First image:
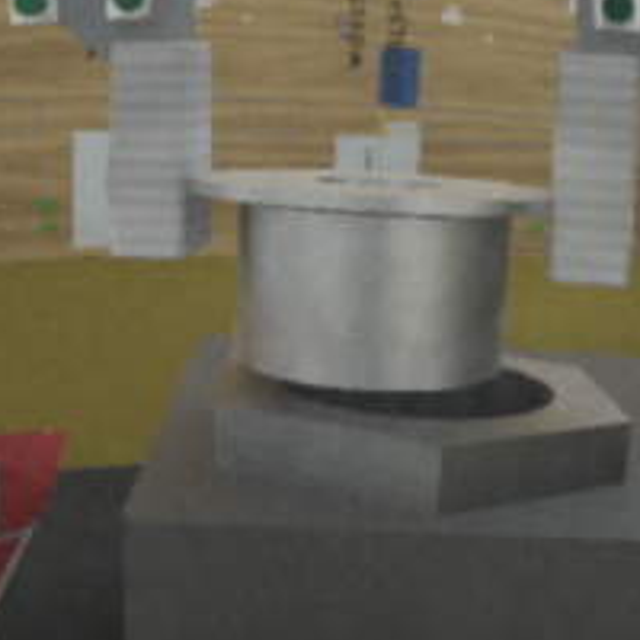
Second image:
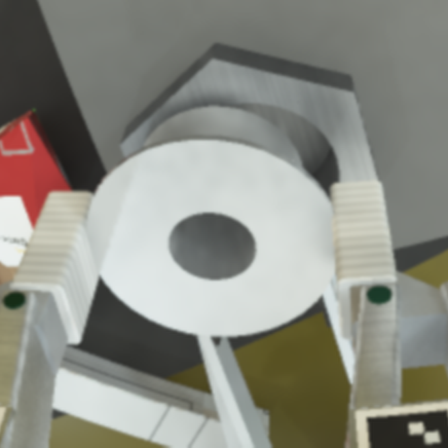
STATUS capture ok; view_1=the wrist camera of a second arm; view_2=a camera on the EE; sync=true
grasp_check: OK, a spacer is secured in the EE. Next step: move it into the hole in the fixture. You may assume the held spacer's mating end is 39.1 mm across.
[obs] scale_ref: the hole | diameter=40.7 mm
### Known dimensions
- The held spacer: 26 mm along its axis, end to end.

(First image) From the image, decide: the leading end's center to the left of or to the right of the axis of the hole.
left
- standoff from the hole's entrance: 3 mm
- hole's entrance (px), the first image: [416, 382]
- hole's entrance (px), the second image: [253, 177]
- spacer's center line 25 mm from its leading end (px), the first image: [376, 189]
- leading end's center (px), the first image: [367, 358]
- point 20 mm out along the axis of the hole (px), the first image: [425, 246]
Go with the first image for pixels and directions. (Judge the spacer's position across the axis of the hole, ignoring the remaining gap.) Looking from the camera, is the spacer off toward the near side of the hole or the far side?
Far side
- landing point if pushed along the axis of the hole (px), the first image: [366, 375]
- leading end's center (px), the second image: [220, 178]
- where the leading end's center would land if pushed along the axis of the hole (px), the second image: [220, 173]
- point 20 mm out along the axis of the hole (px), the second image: [251, 228]
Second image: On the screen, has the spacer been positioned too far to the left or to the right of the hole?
It has been positioned too far to the left.
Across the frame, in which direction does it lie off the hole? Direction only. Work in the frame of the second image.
left
